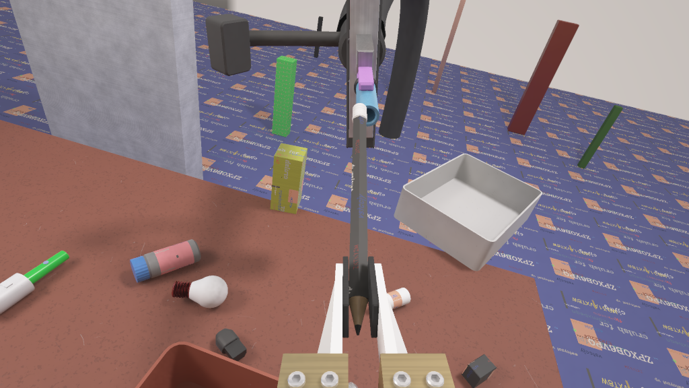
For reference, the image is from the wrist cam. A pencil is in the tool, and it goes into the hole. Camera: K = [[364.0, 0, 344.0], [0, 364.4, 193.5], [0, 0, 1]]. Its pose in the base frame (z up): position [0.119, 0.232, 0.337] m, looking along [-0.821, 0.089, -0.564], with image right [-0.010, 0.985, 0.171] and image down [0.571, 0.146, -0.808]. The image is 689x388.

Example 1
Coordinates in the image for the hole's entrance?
(368,116)
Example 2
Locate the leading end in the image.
(359,108)
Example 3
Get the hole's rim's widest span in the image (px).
15
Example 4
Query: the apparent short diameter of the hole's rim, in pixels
14
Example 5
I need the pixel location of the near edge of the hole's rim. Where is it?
(367,109)
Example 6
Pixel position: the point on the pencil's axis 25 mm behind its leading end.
(359,134)
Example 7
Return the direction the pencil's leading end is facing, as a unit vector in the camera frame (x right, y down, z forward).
[0.03, -0.73, 0.68]
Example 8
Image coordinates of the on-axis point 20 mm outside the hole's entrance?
(369,131)
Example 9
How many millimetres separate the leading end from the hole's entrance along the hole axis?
2.3 mm
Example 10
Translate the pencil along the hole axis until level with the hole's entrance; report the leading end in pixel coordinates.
(359,106)
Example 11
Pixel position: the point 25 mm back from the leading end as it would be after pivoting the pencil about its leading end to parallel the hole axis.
(360,127)
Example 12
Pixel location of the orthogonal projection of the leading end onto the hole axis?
(368,117)
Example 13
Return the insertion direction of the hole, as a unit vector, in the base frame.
[-1.00, 0.00, 0.04]
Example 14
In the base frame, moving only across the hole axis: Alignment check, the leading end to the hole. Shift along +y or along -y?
+y
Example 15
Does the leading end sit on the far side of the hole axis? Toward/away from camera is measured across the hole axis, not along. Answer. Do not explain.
no
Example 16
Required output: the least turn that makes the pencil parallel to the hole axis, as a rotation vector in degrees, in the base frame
[0, -10, -1]
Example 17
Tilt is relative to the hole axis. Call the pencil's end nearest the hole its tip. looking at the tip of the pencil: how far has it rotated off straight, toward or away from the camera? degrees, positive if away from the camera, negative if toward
-10°
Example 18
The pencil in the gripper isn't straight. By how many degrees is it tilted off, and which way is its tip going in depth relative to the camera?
10°, tip toward the camera
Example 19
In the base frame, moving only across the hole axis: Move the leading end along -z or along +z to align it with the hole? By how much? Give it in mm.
5.1 mm -z
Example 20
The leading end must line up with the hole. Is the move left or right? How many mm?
4.6 mm right
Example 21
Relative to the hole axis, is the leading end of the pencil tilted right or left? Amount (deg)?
2 deg right
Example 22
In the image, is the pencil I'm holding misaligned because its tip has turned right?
Yes
